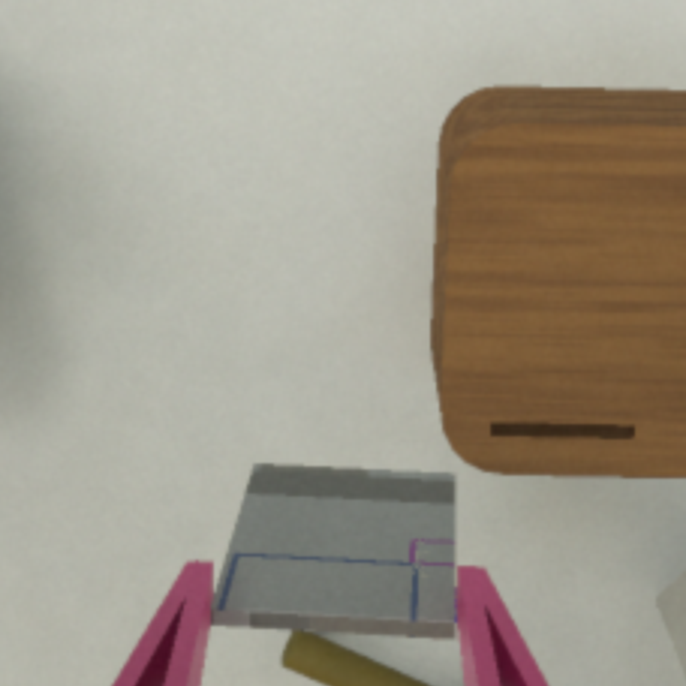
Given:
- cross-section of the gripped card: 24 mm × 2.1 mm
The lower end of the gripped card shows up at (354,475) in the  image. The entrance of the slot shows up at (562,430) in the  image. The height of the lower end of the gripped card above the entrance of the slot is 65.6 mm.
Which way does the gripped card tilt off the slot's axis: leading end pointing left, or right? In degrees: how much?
4 deg right
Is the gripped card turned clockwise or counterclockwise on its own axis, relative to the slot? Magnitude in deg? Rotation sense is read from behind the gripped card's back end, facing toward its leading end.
0 deg
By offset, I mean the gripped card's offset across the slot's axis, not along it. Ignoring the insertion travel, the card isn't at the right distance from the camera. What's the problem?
It's too close to the camera.
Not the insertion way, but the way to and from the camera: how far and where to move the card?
30.8 mm farther from the camera
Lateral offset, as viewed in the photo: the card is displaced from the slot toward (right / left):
Left
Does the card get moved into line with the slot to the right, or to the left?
right
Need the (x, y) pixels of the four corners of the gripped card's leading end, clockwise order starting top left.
(254,462), (455,472), (454,488), (254,478)
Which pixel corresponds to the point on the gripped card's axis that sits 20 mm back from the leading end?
(341,561)
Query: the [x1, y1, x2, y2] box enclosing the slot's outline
[490, 422, 634, 439]
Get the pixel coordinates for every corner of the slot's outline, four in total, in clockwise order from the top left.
(490,422), (634,425), (633,439), (490,436)
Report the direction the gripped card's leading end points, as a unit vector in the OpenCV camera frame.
[0.06, -0.25, 0.97]
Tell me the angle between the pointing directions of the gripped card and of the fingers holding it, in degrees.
4
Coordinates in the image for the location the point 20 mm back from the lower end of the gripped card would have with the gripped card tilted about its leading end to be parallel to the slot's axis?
(354,561)
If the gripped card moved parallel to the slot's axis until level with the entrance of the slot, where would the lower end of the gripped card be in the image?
(353,296)
